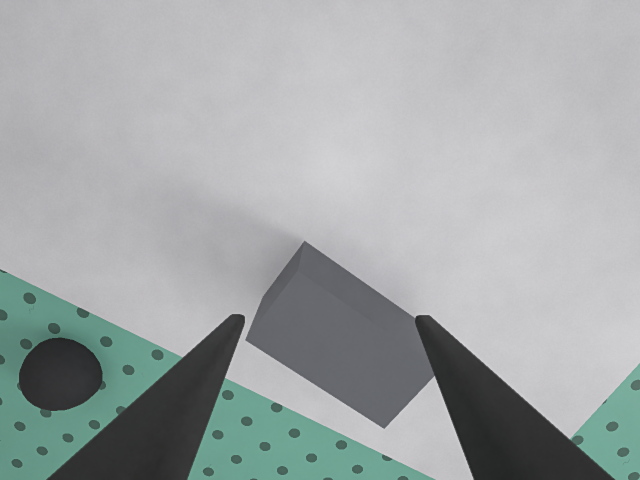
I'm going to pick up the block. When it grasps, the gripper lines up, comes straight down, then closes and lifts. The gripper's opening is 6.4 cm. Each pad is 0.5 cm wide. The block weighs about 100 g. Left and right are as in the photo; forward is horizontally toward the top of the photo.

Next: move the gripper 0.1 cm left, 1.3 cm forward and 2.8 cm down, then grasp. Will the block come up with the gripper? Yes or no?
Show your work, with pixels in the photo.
Open fingertips: (255, 262) and (401, 262)
Their height above the table: 2.3 cm
Way in: clear.
The fingers overlap it by 2.0 cm from their tips.
They meet a corner or a slope.
That's too steep for friction to hold.
Answer: No

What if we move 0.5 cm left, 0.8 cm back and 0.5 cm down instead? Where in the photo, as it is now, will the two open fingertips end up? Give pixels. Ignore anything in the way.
(237, 332) and (399, 333)
